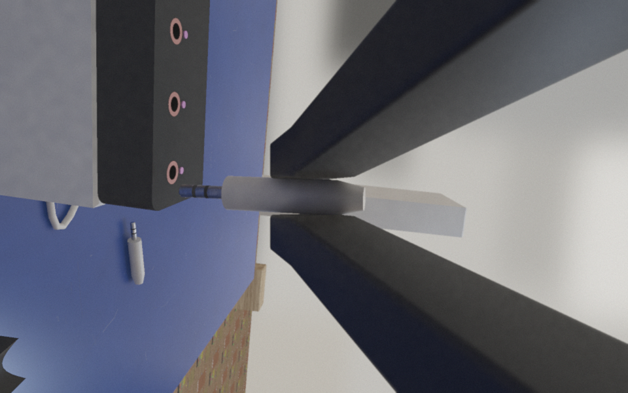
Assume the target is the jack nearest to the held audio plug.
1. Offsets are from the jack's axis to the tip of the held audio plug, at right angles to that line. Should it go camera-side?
No.

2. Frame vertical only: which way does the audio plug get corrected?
Toward the top

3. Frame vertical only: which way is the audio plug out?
Toward the bottom

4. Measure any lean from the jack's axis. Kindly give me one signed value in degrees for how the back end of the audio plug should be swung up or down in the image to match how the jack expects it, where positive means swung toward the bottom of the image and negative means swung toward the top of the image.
+4.4°

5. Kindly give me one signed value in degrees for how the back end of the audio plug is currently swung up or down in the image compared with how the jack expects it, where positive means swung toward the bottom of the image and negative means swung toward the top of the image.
-4.4°

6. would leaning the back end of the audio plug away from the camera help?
yes

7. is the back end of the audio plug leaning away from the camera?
no

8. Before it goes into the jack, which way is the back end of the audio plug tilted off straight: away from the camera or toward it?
The back end is tilted 3.5° toward the camera.
